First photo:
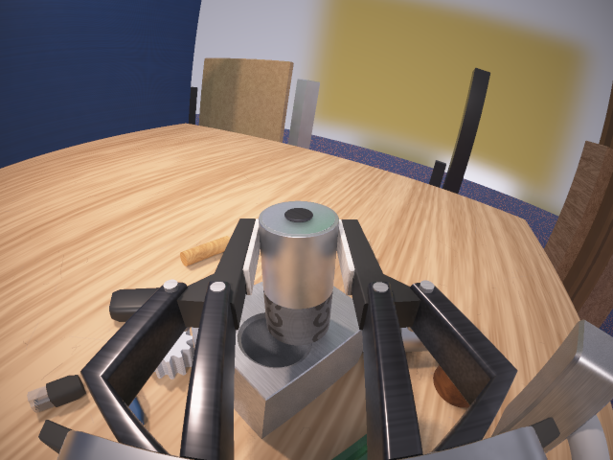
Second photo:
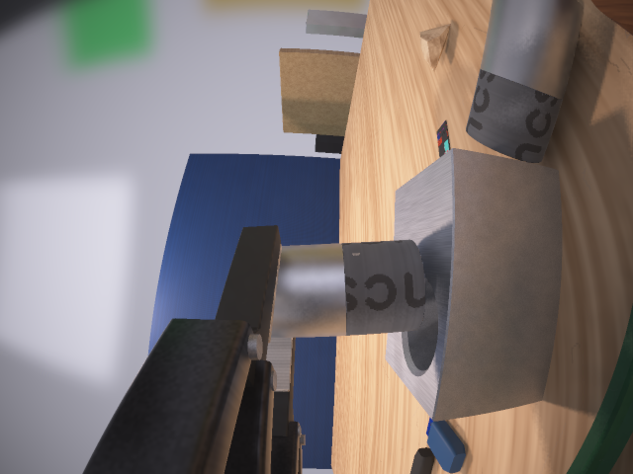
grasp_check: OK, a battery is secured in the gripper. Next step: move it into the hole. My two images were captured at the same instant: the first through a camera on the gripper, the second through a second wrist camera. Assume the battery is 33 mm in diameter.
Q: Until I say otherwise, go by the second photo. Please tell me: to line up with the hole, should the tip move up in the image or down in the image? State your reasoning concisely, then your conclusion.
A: Tip at x=413, y=285, hole at x=417, y=325
Gap along the axis ≈ 3.1 mm
Pushed straight in, it lands at x=420, y=285
Its miss has a component of 40.7 px up in the image
Scale that way ≈ 2.71 px/mm
Offset = 40.7 / 2.71 = 15.0 mm
=> Down
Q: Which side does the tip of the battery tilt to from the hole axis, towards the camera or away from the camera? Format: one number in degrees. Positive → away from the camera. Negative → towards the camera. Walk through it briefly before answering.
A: If it were straight, the battery would be seen about 70° from end-on
It's seen about 75° from end-on
Its back end leans 75 - 70 = 5° away from the camera, so its tip points towards the camera
=> -5
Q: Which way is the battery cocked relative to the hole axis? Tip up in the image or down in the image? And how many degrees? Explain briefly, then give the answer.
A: Tip at x=413, y=285
30 mm back along its center line: x=330, y=290
If it were straight, that would be at x=330, y=282
The difference has a component of 7.6 px down in the image
At about 2.84 px/mm, that's 7.6 / 2.84 = 2.7 mm
Its back end leans asin(2.7 / 30) = 5° that way, so its tip points up in the image
=> 5° up
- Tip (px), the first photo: x=298, y=321
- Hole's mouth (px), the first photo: x=275, y=338
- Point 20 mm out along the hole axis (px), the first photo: x=278, y=310
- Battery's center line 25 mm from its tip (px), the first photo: x=298, y=285
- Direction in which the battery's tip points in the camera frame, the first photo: [-0.02, 0.88, 0.48]
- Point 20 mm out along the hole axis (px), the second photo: x=364, y=325
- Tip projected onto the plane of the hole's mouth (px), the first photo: x=297, y=325
